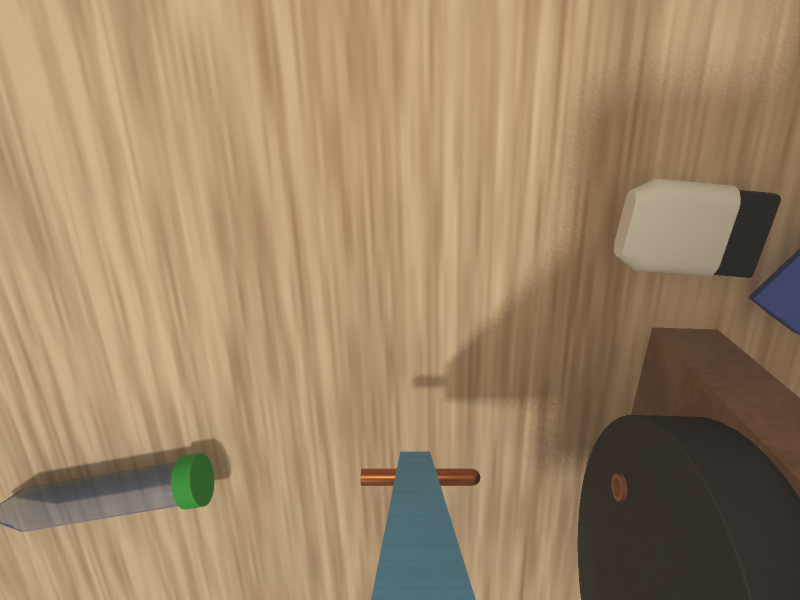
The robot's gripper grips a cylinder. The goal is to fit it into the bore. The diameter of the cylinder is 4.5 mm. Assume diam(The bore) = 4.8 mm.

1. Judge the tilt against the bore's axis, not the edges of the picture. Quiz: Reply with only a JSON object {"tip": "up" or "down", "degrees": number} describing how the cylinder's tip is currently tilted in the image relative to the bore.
{"tip": "up", "degrees": 2}
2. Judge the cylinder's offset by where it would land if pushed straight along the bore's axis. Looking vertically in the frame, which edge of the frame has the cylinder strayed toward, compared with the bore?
The top edge
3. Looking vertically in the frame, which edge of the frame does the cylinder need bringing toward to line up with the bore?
The bottom edge
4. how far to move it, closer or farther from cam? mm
farther, 1 mm
